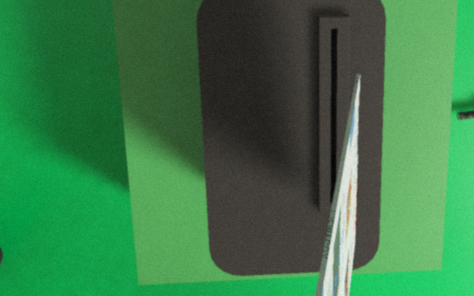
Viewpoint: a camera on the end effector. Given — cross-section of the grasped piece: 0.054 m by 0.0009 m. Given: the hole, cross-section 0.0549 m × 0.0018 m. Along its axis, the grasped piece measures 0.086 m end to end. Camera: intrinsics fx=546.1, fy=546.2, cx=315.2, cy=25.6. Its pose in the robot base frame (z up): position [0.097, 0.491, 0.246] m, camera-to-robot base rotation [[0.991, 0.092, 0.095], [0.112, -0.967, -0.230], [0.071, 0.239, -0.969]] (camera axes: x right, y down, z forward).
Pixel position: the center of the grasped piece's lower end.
(355, 163)

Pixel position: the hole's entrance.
(333, 119)

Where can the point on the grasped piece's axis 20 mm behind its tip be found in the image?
(349, 210)

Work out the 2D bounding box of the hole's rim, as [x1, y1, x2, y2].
[330, 30, 337, 201]

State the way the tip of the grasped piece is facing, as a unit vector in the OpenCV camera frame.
[0.15, -0.34, 0.93]

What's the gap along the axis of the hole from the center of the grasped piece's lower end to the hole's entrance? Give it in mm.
12.6 mm

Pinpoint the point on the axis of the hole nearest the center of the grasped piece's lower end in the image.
(338, 138)

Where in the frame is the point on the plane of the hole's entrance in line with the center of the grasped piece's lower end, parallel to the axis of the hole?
(349, 143)

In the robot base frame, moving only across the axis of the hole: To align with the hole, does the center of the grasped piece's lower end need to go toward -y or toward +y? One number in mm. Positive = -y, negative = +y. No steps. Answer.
-7.1

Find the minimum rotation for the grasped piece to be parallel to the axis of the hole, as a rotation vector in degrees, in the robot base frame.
[-7, 12, 0]

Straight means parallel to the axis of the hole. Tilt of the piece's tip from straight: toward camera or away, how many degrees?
Toward, 3°

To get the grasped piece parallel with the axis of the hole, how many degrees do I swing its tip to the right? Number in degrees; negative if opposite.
-14

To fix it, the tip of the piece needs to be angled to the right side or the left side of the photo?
It needs to be angled to the left side.

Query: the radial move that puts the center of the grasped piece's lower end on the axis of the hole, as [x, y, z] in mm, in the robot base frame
[-5.7, 7.1, 0.0]

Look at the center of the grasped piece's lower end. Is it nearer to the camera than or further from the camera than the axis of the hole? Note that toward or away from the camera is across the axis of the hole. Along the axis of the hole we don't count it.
Further

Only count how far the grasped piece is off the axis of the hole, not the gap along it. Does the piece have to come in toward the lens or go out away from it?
in
